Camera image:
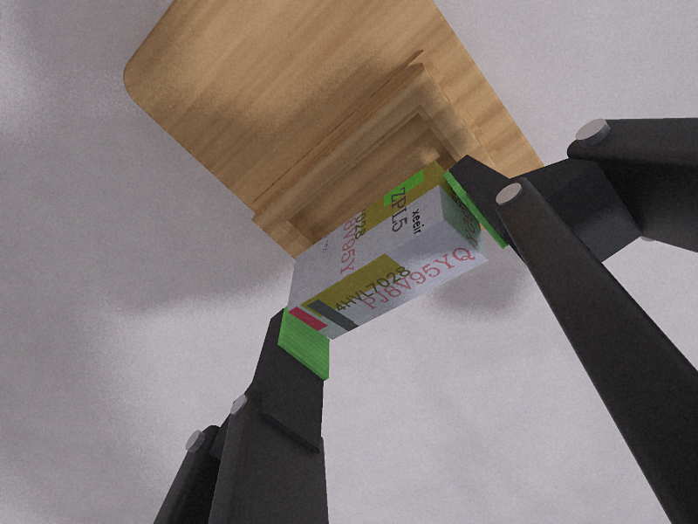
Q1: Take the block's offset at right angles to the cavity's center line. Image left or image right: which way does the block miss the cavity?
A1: Image right
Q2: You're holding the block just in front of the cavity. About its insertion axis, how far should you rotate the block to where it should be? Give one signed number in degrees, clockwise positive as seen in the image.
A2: +2°
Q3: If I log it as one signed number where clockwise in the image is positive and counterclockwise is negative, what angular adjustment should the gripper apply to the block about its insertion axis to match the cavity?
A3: 2°
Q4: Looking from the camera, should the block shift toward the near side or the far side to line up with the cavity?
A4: Near side
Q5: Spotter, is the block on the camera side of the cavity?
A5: No
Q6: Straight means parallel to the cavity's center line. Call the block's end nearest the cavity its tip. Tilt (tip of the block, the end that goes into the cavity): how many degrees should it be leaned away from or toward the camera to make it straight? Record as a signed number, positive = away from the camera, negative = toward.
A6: 14°
